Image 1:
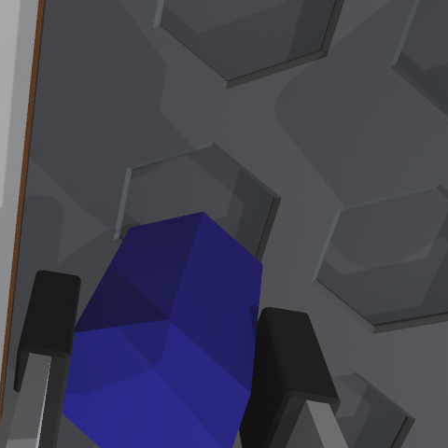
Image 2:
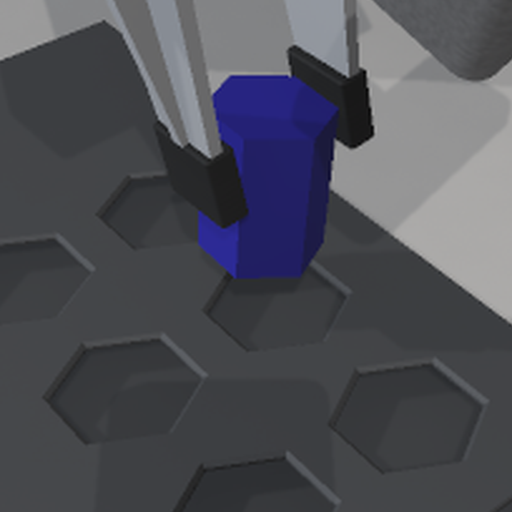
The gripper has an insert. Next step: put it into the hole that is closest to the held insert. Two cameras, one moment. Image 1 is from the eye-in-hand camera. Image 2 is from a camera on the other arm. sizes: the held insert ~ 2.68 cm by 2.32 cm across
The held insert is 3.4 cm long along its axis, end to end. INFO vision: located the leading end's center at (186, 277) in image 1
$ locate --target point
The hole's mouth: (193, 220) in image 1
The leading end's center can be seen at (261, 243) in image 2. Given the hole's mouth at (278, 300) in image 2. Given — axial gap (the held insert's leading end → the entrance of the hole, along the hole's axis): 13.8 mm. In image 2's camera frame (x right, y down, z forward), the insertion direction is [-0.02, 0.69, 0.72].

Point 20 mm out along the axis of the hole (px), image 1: (190, 277)
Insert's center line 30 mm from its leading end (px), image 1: (152, 385)
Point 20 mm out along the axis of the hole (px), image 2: (271, 230)
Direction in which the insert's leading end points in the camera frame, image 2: [-0.15, 0.72, 0.67]
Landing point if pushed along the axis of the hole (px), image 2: (266, 290)
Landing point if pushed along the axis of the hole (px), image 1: (188, 239)
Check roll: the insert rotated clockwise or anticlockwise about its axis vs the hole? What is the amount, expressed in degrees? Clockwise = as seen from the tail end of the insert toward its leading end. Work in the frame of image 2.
0°
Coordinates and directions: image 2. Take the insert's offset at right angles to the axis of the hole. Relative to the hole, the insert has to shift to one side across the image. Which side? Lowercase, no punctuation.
right
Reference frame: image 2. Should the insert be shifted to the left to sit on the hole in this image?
No
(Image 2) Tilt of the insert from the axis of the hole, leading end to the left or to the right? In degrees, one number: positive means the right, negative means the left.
-8
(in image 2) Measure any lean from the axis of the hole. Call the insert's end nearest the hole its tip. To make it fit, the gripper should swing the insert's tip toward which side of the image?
Right
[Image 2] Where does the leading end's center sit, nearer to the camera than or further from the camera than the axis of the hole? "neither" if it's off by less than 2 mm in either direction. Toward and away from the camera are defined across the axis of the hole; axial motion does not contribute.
Further
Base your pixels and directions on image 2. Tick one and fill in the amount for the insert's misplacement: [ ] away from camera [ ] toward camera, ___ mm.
Away from camera, 3.6 mm
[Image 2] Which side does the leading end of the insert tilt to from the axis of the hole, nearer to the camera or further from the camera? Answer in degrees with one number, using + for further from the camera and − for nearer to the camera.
-2
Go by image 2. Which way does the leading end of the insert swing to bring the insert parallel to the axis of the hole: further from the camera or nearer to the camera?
Further
